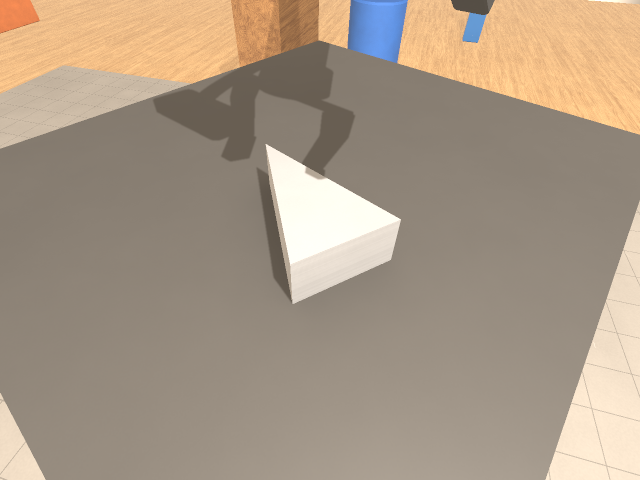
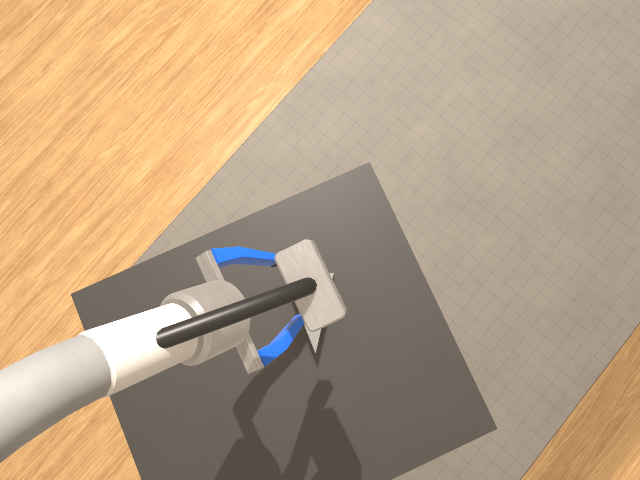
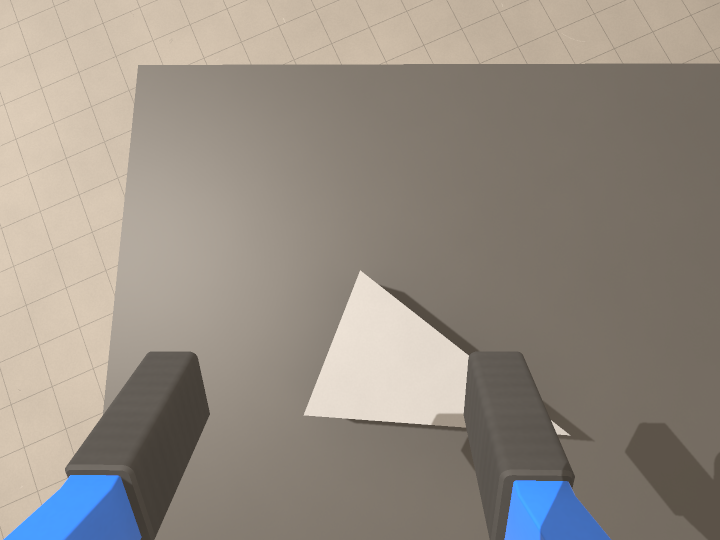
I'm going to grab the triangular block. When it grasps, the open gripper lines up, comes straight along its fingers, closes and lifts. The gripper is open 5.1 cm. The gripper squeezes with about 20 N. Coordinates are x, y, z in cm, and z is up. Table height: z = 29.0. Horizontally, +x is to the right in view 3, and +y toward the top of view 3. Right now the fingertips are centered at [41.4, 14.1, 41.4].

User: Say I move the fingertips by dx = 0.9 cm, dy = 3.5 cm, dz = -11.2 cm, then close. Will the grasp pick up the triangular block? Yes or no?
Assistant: No

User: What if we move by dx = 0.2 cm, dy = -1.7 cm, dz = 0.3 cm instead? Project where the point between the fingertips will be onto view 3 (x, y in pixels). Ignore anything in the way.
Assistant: [341, 483]

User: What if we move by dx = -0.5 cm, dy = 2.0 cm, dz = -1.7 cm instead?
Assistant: [319, 290]
